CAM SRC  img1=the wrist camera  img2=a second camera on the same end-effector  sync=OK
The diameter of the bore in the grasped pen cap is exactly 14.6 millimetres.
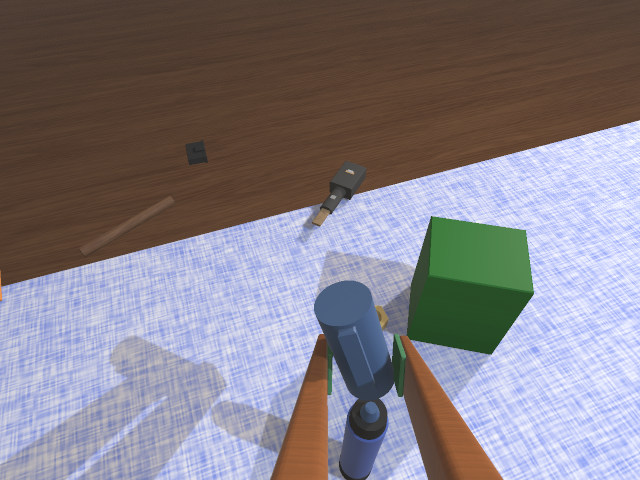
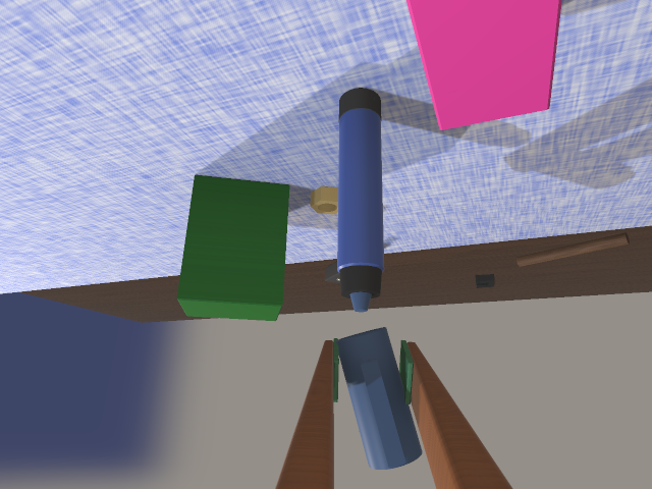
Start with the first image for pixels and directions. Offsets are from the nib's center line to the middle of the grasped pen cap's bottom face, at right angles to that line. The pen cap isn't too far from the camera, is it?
Yes, it is.

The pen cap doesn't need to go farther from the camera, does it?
No, it doesn't.

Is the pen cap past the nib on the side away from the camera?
Yes

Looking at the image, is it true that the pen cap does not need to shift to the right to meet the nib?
No

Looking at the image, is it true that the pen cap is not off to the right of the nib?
Yes

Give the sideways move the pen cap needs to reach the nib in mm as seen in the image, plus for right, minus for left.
+2.9 mm

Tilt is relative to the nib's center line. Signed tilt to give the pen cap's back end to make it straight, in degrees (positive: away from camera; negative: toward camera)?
-5°

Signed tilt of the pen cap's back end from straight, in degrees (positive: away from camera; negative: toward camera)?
+5°

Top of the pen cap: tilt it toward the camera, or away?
Toward

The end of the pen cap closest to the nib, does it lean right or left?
It leans right.

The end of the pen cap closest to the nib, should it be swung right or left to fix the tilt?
It should be swung left.
